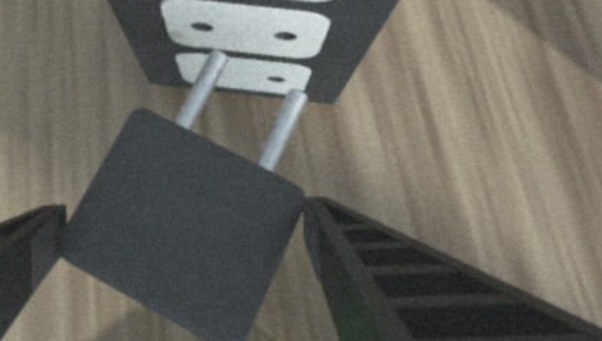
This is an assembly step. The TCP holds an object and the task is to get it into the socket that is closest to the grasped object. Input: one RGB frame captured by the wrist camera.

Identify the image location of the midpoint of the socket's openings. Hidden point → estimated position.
[243, 31]

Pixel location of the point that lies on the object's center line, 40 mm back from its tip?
[170, 250]

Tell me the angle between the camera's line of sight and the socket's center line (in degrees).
69 degrees

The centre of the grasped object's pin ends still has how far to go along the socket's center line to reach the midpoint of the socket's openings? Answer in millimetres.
10 mm

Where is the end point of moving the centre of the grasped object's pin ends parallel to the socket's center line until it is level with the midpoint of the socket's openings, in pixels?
[264, 30]

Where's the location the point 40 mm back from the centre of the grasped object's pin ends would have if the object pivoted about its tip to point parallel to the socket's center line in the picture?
[238, 272]

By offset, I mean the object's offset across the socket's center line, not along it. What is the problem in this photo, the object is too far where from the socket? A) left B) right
B

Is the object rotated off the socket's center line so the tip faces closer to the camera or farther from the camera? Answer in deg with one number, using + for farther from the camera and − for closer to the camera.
-2

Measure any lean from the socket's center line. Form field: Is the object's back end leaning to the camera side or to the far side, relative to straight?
The back end leans 2° to the far side.

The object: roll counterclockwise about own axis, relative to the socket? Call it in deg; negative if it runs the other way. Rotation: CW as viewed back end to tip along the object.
0

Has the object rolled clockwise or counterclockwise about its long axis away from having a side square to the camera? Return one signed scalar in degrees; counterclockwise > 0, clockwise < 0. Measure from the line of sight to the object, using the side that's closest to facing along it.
6

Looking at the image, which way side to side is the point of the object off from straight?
Right

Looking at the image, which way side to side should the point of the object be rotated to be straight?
Left

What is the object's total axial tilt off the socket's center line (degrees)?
20 degrees
